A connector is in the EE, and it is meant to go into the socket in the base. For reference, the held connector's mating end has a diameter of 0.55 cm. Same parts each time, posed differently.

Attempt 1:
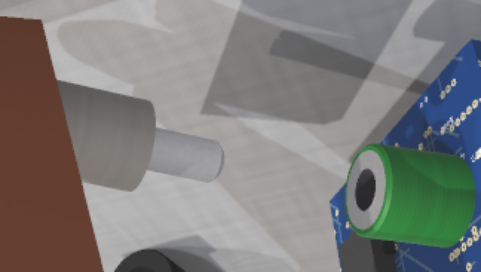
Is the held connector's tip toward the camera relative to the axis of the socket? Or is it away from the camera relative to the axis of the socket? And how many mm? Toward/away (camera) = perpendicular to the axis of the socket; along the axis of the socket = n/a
Toward, 3.7 mm
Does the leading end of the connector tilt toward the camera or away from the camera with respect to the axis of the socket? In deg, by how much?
Away, 6°
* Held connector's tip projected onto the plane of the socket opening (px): (379, 185)
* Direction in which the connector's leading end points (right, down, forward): [0.95, 0.21, 0.23]

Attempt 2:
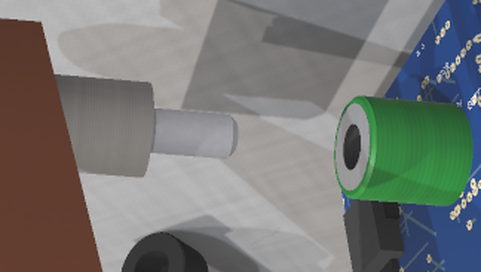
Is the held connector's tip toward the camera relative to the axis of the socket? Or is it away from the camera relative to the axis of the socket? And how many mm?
0.0 mm
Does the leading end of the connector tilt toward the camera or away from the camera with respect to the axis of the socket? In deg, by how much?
0°
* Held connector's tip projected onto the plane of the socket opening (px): (352, 146)
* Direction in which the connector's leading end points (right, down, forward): [1.00, 0.08, 0.06]
